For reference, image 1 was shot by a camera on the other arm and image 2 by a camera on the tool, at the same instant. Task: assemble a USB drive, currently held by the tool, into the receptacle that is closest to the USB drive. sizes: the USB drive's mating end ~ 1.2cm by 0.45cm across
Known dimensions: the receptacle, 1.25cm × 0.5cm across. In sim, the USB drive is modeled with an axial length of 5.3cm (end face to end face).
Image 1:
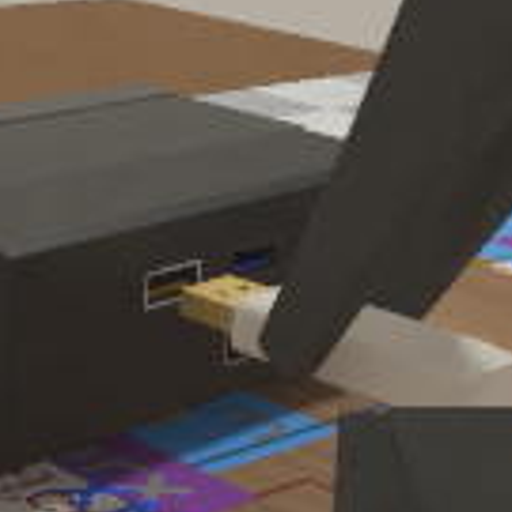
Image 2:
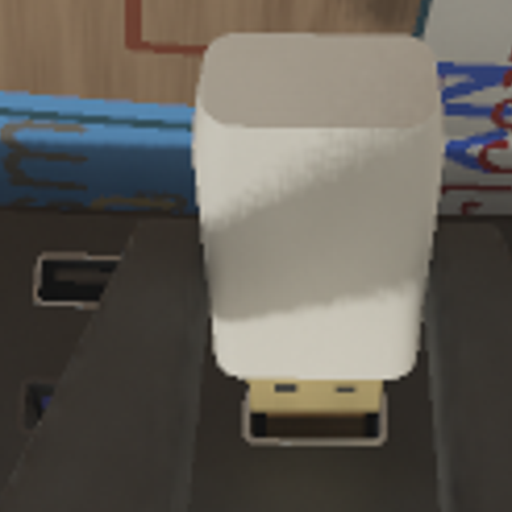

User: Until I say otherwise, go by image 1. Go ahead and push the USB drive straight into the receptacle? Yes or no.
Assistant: Yes. It's lined up and straight, so push it straight in.
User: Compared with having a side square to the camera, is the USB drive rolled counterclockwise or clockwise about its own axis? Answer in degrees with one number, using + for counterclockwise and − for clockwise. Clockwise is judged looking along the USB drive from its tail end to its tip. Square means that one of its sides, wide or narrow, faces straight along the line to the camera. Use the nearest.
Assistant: 22
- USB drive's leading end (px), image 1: x=204, y=294
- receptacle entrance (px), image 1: x=172, y=284
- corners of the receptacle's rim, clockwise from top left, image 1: x=148, y=276, x=198, y=263, x=196, y=292, x=146, y=306
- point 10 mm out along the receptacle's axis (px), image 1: x=220, y=300
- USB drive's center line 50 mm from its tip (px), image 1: x=478, y=386
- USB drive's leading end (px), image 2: x=315, y=390
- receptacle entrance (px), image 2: x=315, y=416
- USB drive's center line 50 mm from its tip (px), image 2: x=319, y=105
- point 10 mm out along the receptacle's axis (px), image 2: x=315, y=376
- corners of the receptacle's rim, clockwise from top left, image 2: x=251, y=392, x=379, y=393, x=380, y=439, x=249, y=438
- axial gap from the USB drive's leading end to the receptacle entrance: 6.7 mm
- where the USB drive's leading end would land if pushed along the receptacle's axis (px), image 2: x=315, y=416
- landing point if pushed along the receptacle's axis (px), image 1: x=172, y=284
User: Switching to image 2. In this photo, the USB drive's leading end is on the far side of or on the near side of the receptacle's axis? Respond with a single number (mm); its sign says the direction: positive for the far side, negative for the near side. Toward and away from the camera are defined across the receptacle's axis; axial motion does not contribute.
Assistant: 0.0
